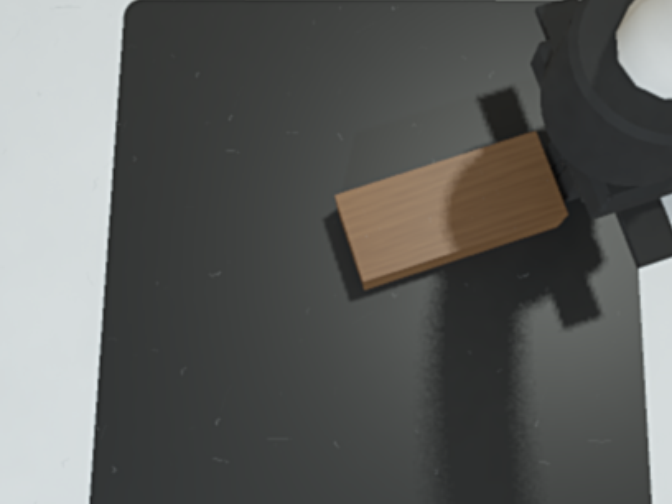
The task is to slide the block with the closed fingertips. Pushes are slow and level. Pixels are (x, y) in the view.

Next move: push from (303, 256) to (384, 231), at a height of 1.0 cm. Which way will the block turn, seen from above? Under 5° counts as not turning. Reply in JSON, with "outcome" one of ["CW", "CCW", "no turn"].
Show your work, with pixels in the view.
In the view, it goes mostly right.
The center of mass is at (448, 211).
The push's line passes through the center of mass.
Pushing right, through the center of mass, slides it with almost no turn.
Answer: {"outcome": "no turn"}
